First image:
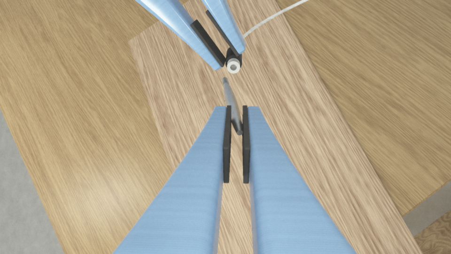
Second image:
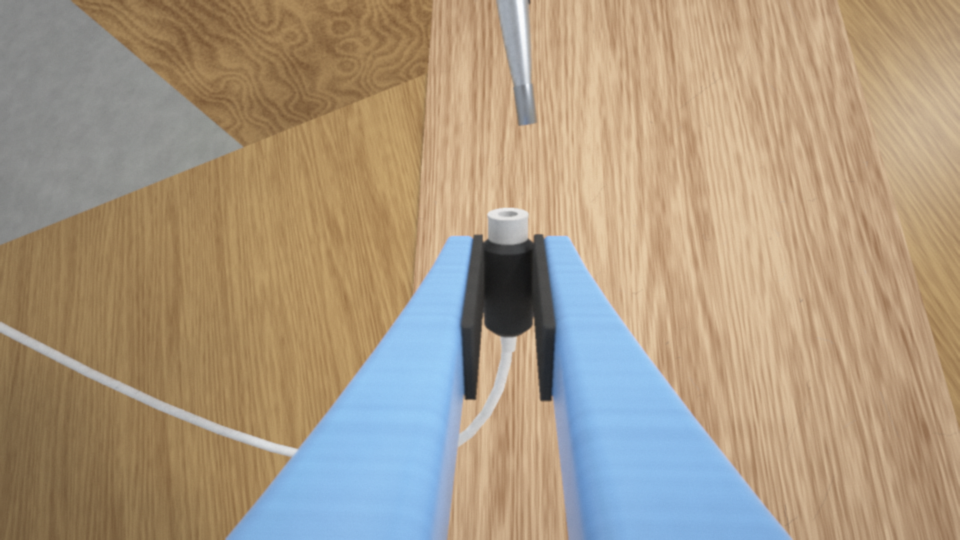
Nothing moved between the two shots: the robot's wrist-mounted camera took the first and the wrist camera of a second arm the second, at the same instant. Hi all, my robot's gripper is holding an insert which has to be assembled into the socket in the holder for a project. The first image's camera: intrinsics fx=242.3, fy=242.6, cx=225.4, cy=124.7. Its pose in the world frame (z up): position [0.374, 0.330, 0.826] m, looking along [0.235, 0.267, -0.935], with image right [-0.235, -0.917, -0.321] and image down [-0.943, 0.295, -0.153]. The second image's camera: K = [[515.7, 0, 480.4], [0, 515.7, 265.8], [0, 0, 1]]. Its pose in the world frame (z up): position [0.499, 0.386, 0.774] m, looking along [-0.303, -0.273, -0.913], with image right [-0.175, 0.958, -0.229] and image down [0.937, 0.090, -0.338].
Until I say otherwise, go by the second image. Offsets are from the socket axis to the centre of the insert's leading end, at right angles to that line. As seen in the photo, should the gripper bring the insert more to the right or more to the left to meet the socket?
It should bring it more to the left.

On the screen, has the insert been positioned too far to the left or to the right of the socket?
It has been positioned too far to the right.

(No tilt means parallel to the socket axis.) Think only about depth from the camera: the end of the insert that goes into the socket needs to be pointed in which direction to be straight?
Away from the camera

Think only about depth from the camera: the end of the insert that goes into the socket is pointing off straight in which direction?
Toward the camera

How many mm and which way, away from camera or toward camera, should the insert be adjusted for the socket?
3.0 mm away from the camera.

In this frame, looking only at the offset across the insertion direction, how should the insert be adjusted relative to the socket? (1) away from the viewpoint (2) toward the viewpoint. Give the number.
1

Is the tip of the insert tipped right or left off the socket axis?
right
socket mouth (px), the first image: (233, 67)
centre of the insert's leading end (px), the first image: (224, 80)
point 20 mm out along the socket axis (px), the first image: (232, 79)
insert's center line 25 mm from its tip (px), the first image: (230, 99)
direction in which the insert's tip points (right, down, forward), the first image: [-0.13, -0.59, 0.80]
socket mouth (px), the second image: (507, 213)
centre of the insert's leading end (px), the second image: (527, 124)
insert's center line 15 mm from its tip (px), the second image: (518, 47)
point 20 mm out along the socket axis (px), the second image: (507, 123)
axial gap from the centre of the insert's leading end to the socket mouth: 20.2 mm
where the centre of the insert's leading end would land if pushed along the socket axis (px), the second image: (526, 217)
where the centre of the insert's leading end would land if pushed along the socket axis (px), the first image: (226, 67)
